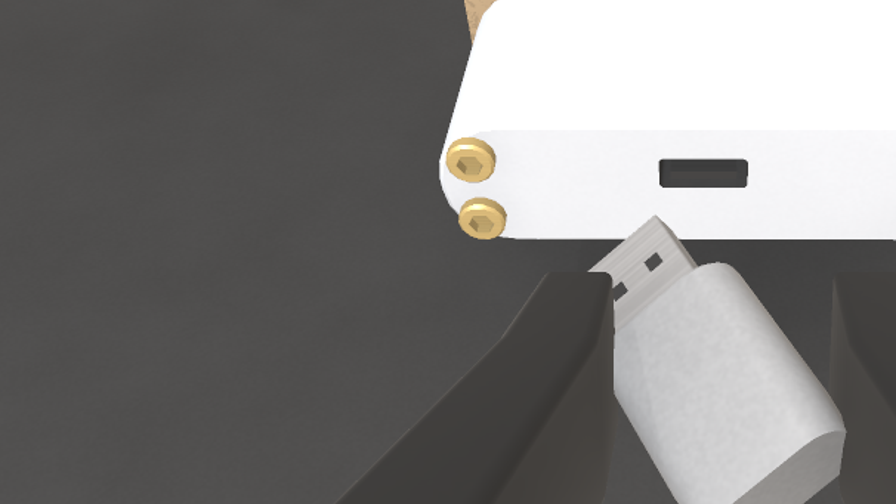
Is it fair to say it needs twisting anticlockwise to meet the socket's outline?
No

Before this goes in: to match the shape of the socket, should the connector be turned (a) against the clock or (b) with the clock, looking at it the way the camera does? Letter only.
b

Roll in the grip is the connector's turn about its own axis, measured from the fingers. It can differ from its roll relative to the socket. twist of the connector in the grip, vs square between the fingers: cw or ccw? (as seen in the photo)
ccw

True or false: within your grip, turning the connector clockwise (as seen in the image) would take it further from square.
False

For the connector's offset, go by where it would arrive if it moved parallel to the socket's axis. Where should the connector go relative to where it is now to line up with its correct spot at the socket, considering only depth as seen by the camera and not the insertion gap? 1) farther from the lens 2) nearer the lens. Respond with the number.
1

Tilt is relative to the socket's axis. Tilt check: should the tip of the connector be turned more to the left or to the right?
right

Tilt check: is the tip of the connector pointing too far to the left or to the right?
left

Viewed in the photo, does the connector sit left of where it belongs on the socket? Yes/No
Yes

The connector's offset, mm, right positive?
-9.5 mm

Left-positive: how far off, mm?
9.5 mm
